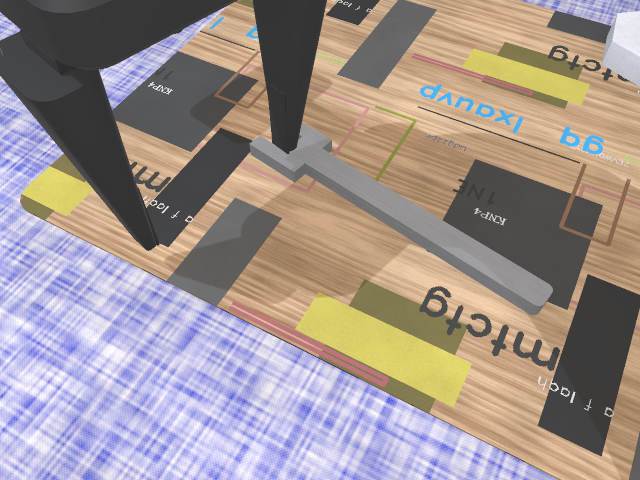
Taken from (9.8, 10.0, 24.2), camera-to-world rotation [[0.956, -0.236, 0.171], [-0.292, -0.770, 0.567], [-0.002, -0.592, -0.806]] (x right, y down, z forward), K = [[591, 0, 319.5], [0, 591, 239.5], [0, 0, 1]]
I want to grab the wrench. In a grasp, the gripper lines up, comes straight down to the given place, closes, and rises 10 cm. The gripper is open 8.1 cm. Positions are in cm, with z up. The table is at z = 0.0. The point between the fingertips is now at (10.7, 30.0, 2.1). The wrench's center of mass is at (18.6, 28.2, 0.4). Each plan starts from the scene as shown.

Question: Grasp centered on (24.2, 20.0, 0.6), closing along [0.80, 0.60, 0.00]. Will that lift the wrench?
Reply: No

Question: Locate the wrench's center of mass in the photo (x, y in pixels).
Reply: (379, 201)

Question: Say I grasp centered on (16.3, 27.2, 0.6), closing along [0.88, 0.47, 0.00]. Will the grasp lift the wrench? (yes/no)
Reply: yes

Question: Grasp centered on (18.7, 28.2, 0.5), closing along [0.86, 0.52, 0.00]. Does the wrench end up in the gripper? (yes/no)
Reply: yes

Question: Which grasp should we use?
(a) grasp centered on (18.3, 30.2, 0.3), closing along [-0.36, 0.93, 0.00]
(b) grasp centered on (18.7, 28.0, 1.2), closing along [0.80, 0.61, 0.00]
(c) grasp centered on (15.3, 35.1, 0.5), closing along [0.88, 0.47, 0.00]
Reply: (c)

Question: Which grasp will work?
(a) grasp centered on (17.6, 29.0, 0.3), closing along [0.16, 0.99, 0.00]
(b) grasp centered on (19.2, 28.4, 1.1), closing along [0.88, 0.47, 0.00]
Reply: (a)

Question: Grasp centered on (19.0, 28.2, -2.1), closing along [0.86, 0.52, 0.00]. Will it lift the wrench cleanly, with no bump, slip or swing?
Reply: No
